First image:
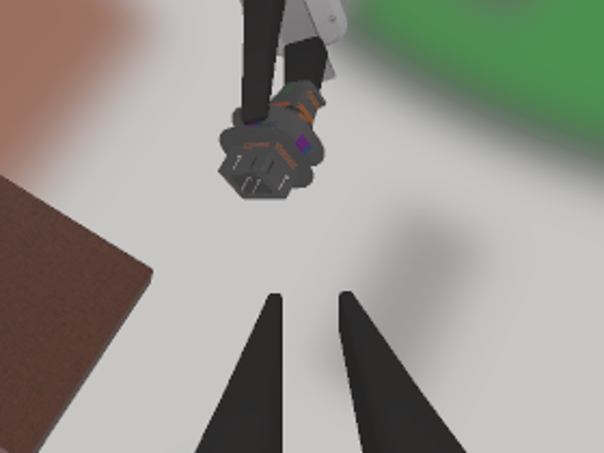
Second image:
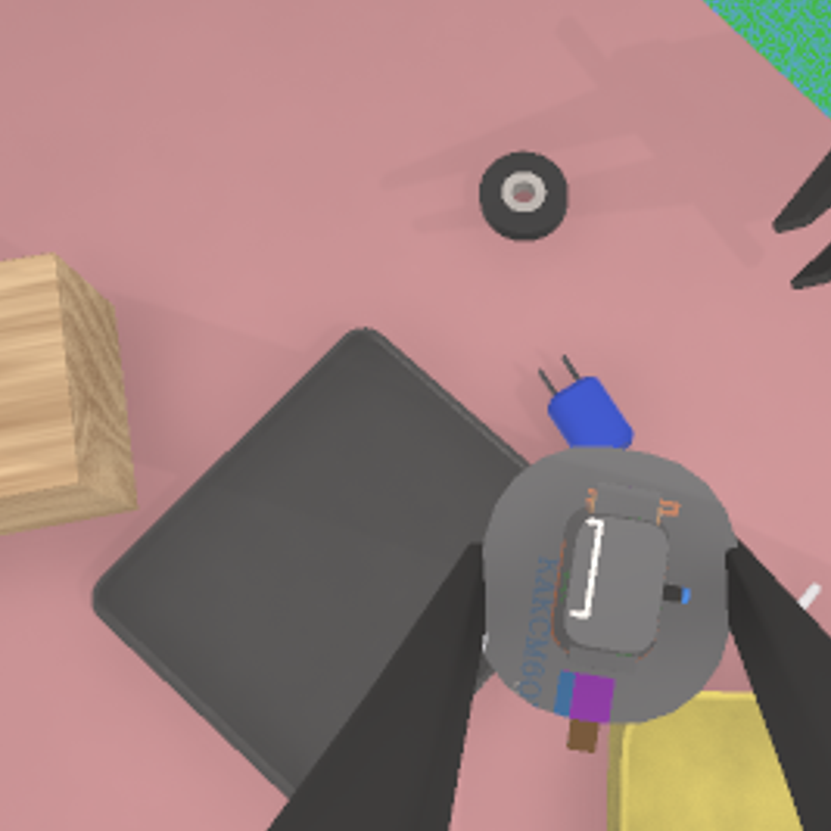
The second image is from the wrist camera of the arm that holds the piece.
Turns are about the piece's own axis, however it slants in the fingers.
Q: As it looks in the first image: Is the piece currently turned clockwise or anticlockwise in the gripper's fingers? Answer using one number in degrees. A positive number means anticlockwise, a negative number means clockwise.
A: 10
